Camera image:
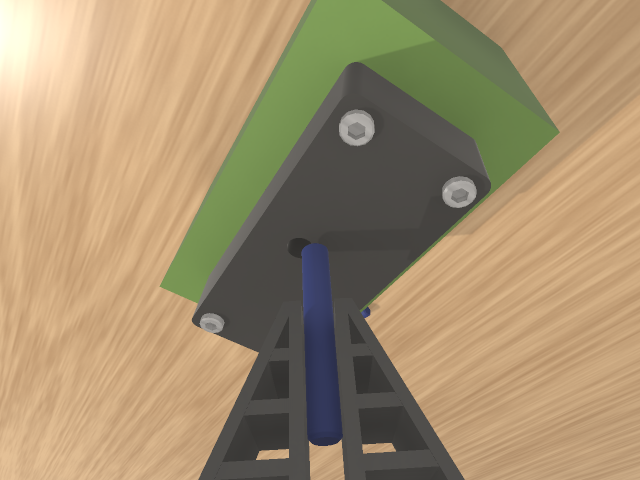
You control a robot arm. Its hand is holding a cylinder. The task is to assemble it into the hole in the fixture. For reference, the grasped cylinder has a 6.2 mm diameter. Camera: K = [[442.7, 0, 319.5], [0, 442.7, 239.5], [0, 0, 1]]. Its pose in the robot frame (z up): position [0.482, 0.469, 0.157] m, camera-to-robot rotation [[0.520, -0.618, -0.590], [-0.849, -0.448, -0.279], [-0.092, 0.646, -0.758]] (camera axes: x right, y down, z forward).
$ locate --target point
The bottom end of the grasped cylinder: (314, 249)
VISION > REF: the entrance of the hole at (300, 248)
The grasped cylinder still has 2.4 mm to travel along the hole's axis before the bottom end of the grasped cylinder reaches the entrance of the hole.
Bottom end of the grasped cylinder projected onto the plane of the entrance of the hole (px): (315, 243)
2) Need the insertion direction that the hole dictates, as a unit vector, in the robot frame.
[0.00, 0.00, -1.00]
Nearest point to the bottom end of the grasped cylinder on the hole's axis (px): (299, 254)
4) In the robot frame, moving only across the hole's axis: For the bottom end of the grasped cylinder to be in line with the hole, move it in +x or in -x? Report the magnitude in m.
-x, 0.004 m
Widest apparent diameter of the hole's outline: 27 px
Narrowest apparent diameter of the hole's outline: 20 px
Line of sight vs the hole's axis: 42 deg
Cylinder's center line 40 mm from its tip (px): (324, 424)
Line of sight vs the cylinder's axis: 50 deg
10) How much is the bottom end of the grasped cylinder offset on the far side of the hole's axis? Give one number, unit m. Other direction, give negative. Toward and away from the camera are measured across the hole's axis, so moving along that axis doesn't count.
-0.002
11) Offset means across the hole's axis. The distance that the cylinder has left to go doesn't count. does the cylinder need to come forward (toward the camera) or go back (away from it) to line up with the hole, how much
back, 2 mm
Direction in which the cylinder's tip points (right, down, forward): [-0.05, -0.75, 0.66]
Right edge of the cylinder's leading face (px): (324, 250)
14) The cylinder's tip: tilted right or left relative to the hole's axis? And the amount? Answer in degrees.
Left, 9 deg
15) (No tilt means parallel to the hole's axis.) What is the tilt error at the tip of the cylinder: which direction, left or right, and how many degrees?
Left, 9°
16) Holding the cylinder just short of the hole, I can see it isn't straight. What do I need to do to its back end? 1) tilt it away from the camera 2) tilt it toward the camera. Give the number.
2
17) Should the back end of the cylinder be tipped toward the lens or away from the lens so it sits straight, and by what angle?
Toward the lens, 7°
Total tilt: 12 deg
